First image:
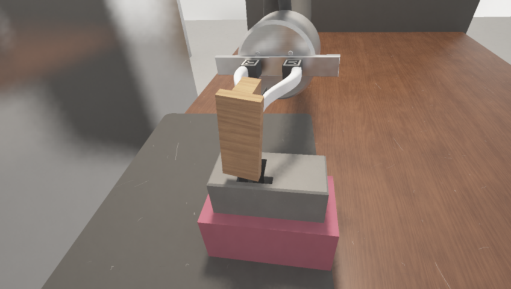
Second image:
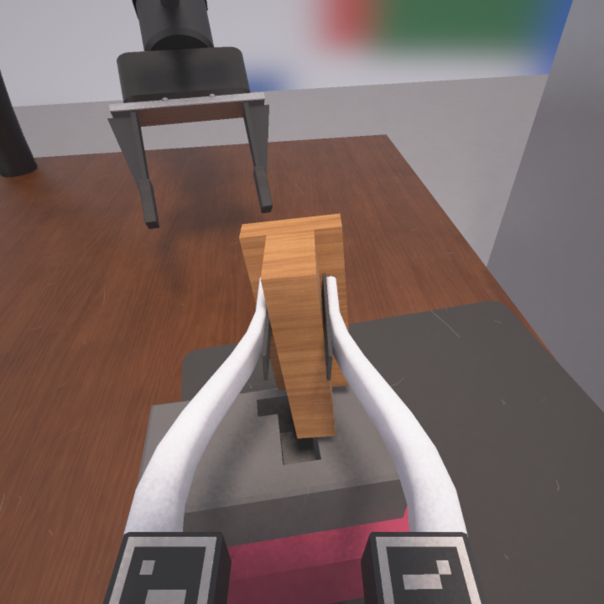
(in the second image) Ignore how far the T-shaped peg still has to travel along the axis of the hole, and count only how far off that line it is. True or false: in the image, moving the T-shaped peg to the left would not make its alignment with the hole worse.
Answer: True
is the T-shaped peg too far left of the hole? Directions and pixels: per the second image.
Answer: no
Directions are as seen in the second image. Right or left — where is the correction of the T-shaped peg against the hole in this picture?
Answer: Left
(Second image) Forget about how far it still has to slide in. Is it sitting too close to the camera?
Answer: No
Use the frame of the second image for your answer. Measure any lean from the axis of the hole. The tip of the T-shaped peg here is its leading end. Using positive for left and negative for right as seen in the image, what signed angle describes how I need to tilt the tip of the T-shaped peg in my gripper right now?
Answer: 4.7°
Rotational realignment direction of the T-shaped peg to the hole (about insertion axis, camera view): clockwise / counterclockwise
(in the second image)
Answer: counterclockwise
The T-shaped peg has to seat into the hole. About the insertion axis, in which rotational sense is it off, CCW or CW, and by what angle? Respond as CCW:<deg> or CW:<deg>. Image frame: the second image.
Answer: CW:7.7
